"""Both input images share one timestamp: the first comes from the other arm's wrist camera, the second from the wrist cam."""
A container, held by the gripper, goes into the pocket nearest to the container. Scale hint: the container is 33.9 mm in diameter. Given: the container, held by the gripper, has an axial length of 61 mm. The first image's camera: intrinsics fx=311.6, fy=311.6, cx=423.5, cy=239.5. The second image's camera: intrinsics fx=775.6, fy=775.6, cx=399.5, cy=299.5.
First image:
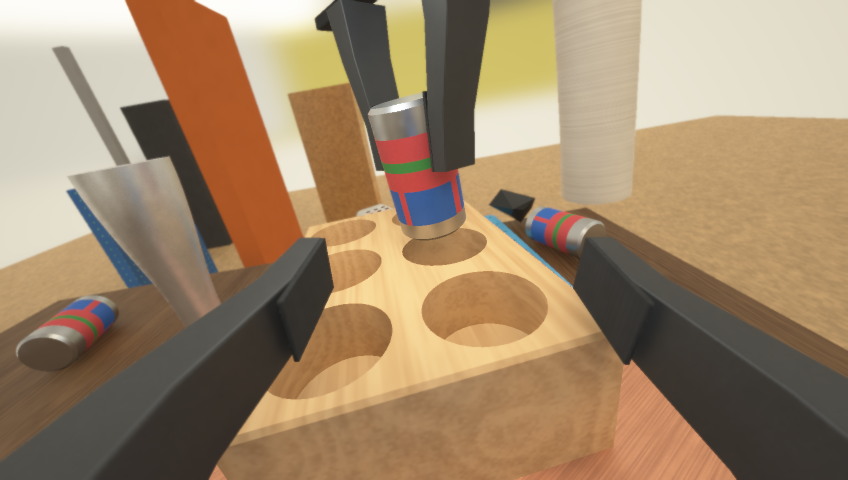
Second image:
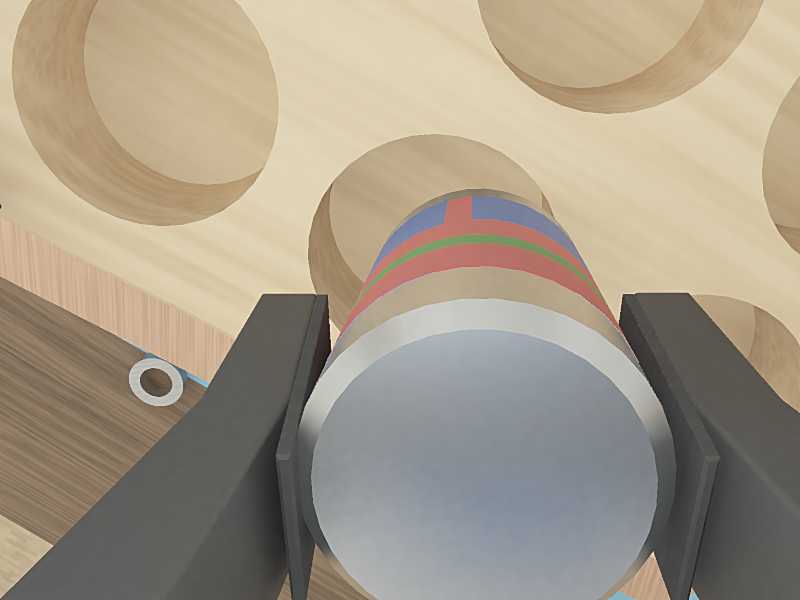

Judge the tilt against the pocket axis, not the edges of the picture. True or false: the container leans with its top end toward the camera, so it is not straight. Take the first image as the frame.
True

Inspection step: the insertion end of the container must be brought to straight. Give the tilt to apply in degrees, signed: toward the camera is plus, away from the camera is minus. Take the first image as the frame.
6°

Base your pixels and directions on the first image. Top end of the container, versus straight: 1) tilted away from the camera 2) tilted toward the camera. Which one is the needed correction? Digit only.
1

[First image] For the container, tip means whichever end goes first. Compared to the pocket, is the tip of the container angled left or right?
Right.

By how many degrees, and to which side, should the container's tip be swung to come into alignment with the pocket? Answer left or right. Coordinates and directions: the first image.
4 degrees, left

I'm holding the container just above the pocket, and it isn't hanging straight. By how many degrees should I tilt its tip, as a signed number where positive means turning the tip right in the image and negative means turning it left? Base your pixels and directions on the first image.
-4°

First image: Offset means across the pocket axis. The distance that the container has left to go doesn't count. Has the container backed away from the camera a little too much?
Yes

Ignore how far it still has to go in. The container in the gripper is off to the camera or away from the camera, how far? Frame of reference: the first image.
Away from the camera, 6.8 mm.

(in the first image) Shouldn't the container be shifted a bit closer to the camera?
Yes

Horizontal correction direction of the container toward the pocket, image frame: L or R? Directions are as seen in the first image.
R
